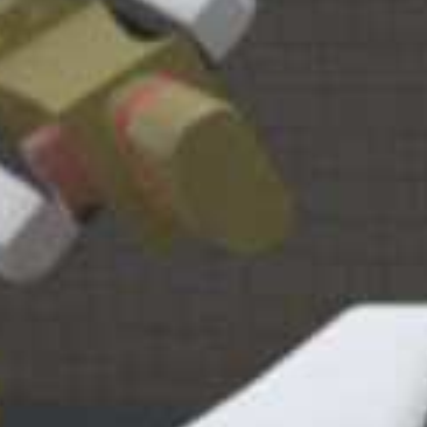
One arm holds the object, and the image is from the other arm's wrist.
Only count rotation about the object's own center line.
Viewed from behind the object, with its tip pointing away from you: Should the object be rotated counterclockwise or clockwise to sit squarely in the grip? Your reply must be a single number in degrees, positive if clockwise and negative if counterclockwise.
17
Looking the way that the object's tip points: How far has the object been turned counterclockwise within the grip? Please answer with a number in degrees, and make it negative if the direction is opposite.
17
